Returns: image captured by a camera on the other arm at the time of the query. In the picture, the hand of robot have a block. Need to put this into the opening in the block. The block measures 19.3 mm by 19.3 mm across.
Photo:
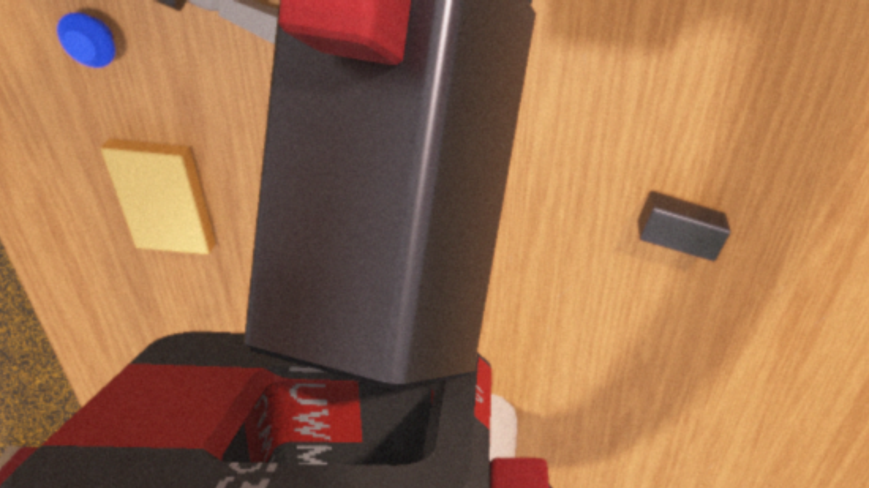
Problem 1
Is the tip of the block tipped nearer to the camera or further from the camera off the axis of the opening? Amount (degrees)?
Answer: nearer, 13°
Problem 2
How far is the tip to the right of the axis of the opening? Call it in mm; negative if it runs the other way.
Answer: 3.5
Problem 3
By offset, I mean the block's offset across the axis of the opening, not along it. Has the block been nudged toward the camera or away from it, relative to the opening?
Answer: Away from it
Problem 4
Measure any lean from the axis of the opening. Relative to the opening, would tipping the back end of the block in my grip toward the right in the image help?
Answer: No
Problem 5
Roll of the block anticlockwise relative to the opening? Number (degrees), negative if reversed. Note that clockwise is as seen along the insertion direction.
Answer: -25
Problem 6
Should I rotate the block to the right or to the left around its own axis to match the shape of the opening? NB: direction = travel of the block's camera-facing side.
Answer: right
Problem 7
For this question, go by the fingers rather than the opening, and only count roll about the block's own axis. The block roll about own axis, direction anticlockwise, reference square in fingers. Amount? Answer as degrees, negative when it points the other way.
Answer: -4
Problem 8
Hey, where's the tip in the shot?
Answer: x=366, y=363
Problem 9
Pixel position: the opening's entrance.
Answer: x=337, y=409
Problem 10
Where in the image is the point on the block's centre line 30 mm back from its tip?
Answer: x=405, y=85
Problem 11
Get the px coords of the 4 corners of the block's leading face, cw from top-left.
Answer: x=245, y=349, x=346, y=342, x=470, y=375, x=391, y=390
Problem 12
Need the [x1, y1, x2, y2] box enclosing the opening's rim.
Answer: [212, 369, 435, 458]
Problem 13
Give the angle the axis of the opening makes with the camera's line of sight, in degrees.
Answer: 62°
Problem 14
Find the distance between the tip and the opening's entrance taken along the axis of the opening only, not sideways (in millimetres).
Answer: 4.2 mm
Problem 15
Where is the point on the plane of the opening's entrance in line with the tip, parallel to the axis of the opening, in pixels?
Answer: x=368, y=396
